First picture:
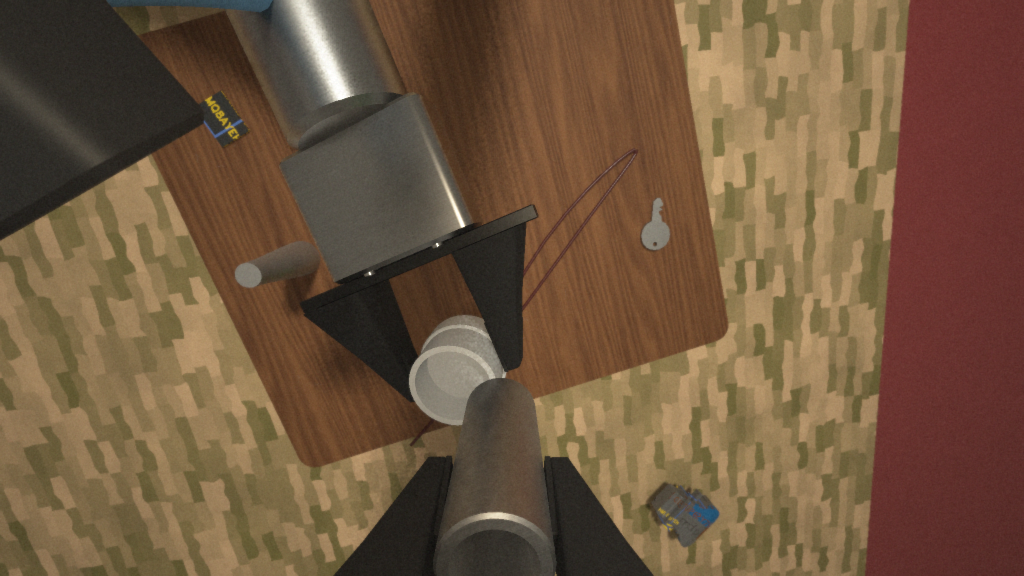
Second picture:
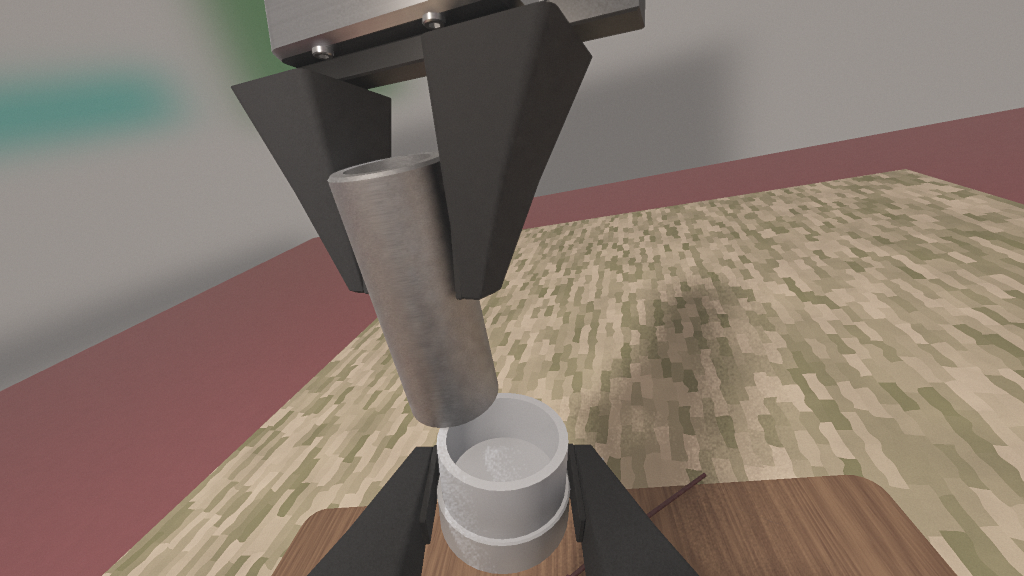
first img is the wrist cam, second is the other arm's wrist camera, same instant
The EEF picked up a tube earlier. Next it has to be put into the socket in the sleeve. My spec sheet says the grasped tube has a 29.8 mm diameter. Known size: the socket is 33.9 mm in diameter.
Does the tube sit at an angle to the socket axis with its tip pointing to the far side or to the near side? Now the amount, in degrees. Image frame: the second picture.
far side, 2°
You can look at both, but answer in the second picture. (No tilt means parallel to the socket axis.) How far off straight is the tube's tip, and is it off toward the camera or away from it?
2°, away from the camera
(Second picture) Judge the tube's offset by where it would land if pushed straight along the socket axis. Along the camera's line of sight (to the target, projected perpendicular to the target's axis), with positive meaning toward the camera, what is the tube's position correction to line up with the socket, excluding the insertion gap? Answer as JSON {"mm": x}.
{"mm": 17.8}
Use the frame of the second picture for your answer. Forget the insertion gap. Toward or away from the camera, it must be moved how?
Toward the camera
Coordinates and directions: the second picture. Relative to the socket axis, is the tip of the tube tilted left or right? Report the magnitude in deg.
right, 9°
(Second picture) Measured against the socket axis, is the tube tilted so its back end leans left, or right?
left
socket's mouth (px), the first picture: (452, 386)
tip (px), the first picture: (500, 410)
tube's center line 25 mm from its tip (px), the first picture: (499, 444)
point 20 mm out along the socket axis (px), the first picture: (439, 414)
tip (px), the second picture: (455, 393)
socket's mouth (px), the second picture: (502, 434)
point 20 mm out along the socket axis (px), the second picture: (501, 379)
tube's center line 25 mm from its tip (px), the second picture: (436, 331)
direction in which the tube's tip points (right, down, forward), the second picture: [0.16, 0.88, 0.44]
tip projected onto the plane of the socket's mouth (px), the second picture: (455, 400)
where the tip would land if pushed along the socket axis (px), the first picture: (501, 406)
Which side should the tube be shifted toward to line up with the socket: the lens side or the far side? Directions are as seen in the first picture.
the lens side
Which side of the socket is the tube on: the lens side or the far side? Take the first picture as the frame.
the far side
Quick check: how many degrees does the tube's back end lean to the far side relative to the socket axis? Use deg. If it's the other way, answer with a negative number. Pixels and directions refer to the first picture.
-8
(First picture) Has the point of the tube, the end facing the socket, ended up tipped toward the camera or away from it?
Away from it
